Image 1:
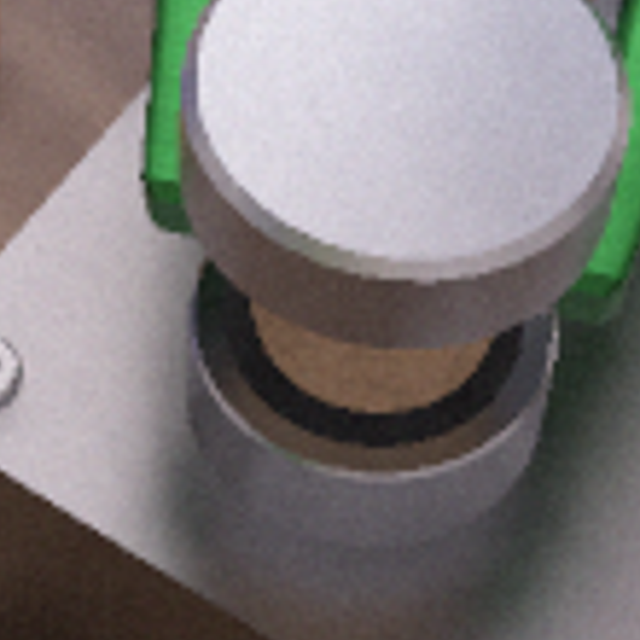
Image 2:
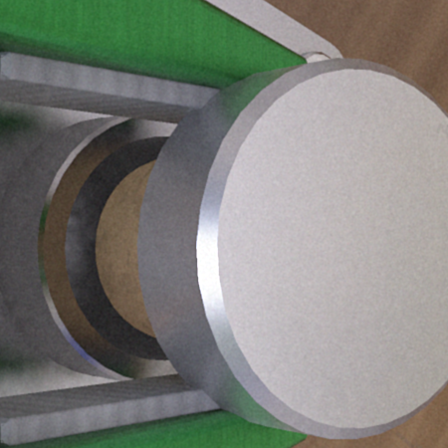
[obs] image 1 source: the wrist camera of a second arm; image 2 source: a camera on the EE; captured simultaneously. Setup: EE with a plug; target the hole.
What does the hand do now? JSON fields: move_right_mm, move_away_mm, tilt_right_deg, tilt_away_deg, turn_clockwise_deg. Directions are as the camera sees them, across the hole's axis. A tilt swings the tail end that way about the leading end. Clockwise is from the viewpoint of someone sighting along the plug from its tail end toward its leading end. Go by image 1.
{"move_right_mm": 0.0, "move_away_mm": 0.1, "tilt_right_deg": -1, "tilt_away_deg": 0, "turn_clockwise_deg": 0}
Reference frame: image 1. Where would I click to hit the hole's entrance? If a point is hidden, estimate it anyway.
(373, 317)
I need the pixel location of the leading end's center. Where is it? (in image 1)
(373, 308)
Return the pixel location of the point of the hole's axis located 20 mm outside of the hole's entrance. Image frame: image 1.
(392, 163)
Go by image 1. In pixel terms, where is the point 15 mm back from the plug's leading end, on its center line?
(390, 194)
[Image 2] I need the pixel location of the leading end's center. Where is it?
(177, 248)
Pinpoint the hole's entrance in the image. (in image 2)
(168, 248)
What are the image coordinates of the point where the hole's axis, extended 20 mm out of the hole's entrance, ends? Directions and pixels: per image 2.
(289, 251)
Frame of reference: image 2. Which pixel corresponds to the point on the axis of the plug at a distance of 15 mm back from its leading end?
(267, 248)
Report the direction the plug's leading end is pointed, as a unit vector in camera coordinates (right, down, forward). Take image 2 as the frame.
[-0.63, 0.00, 0.78]
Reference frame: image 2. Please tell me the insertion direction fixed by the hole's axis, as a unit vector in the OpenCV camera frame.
[-0.62, -0.01, 0.78]
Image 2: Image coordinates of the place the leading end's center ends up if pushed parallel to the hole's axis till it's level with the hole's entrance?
(169, 248)
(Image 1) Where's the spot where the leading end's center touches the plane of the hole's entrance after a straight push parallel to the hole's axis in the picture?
(372, 319)
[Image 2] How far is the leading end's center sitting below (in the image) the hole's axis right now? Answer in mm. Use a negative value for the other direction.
0.0
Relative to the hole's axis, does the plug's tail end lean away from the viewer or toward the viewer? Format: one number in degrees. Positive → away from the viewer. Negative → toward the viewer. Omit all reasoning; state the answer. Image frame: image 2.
0
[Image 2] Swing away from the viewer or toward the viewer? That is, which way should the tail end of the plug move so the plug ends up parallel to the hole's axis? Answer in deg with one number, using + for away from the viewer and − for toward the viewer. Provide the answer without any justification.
0
